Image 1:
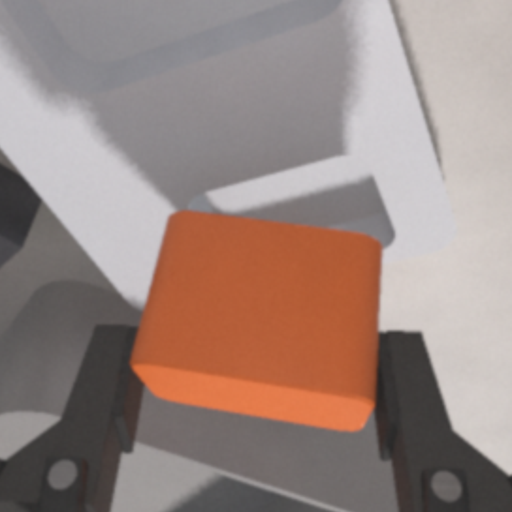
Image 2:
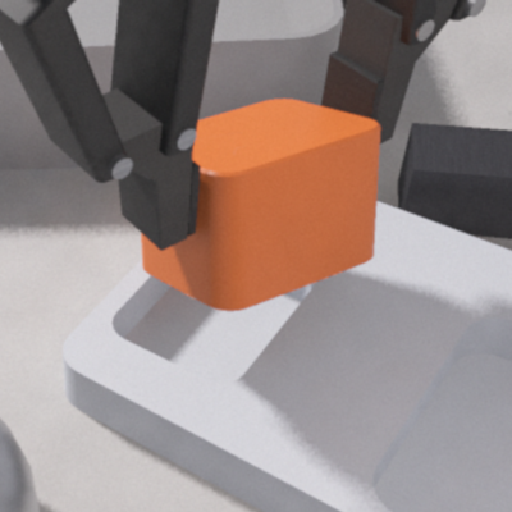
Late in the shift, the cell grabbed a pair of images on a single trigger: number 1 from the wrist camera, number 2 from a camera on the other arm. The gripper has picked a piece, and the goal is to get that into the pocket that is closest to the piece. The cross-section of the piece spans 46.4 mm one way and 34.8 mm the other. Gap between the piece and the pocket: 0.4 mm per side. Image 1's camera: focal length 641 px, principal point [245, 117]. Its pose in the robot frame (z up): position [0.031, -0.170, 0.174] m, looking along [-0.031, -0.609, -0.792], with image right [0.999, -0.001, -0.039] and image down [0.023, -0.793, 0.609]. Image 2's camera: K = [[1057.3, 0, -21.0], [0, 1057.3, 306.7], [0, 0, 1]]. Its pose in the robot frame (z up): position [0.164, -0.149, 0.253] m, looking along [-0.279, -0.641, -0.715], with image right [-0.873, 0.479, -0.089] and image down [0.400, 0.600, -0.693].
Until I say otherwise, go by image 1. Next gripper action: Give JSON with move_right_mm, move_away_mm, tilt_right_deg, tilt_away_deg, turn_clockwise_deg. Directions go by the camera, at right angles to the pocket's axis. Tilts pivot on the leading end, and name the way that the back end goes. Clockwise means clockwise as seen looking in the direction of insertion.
{"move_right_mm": 4.6, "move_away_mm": 7.9, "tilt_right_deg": 8, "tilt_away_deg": -18, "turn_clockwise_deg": -21}
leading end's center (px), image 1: [274, 252]
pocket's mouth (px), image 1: [292, 223]
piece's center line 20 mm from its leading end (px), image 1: [260, 340]
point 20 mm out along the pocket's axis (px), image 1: [294, 287]
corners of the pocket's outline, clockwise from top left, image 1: [179, 199], [363, 149], [401, 246], [234, 284]
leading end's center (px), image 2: [256, 262]
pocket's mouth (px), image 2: [214, 300]
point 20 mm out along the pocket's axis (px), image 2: [220, 241]
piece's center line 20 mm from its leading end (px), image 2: [256, 182]
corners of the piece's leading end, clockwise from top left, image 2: [136, 267], [280, 217], [381, 257], [227, 316]
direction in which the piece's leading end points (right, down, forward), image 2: [0.12, 0.89, 0.44]
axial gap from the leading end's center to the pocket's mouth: 16 mm
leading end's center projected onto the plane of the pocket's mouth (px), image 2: [249, 310]
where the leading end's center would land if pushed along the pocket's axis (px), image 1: [274, 201]
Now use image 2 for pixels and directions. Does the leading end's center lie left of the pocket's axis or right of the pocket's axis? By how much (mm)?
9 mm right
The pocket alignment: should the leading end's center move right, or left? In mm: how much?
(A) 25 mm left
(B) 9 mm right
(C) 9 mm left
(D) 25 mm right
C
